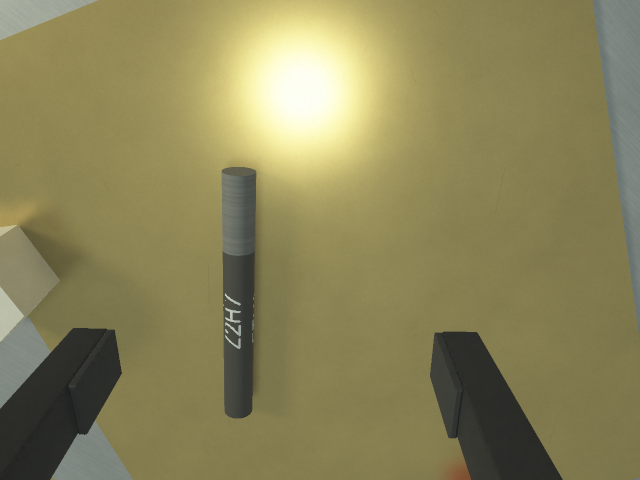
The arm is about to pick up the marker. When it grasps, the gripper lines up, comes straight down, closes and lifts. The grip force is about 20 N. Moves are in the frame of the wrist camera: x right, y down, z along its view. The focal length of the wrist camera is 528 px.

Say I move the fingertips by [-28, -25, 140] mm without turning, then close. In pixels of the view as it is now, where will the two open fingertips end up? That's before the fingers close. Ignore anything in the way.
[170, 239] and [312, 240]

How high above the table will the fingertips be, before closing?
13 mm

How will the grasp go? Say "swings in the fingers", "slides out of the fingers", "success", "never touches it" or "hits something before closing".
slides out of the fingers

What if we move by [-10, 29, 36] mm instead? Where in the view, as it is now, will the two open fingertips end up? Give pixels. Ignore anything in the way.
[131, 424] and [370, 426]

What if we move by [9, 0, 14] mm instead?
[176, 339] and [455, 341]

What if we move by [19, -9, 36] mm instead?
[232, 293] and [470, 296]

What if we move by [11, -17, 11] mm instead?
[180, 272] and [467, 274]

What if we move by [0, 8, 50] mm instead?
[179, 343] and [398, 346]
